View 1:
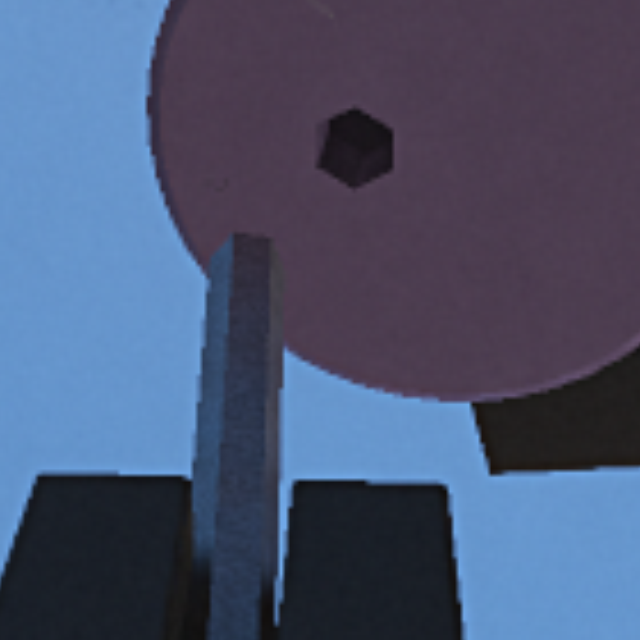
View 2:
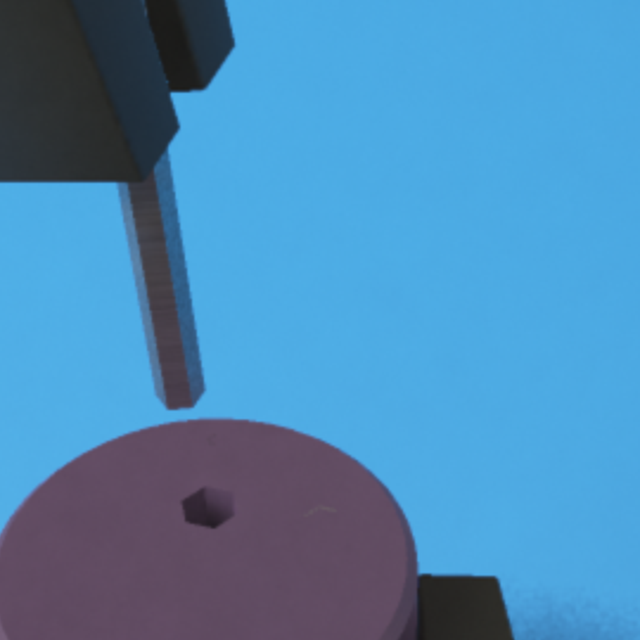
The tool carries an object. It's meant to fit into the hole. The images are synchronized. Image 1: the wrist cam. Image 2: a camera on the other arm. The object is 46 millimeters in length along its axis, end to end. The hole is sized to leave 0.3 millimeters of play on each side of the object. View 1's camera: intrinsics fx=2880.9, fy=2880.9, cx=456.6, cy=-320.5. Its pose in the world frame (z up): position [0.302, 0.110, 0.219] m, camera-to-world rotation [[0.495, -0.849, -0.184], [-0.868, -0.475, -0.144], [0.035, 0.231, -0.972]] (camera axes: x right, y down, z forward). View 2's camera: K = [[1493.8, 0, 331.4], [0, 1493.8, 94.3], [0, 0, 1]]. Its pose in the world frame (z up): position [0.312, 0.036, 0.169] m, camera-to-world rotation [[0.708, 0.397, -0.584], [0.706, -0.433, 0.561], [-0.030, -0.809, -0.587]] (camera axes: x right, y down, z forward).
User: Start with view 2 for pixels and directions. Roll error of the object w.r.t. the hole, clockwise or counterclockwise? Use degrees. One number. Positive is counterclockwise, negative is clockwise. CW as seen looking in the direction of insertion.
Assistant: 21
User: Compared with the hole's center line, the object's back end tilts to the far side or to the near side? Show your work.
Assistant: If it were straight, the object would be seen about 51° from end-on
It's seen about 43° from end-on
Its back end leans 51 - 43 = 8° to the near side, so its tip points to the far side
=> Near side
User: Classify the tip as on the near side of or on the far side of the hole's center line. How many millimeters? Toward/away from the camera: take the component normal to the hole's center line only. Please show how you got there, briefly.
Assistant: View 2: tip at (181, 394), hole at (209, 507)
View 1: tip at (247, 262), hole at (354, 148)
Let g be the gap along the axis, d the offset away from view 2's camera, and s the offset to the right in view 2
s ≈ -1.7 mm
In view 2 it looks 8.8 mm out along the axis: 0.72 g + 0.69 d + 0.01 s = 8.8
In view 1 it looks -3.4 mm across the axis (right is positive): -0.76 d - 0.65 s = -3.4
Solving: g = 6.6 mm, d = 5.9 mm
=> 5.9 mm to the far side
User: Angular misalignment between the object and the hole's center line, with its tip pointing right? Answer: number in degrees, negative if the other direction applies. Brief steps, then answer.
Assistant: Tip at (181, 394)
20 mm back along its center line: (148, 203)
If it were straight, that would be at (166, 180)
The difference has a component of 18.9 px left
At about 13.9 px/mm, that's 18.9 / 13.9 = 1.4 mm
Its back end leans asin(1.4 / 20) = 4° that way, so its tip points right
=> 4
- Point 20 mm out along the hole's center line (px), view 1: (297, 317)
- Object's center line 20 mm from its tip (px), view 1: (236, 461)
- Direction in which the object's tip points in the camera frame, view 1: [-0.05, -0.25, 0.97]
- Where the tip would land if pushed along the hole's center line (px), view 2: (185, 458)
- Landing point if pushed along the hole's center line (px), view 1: (268, 209)
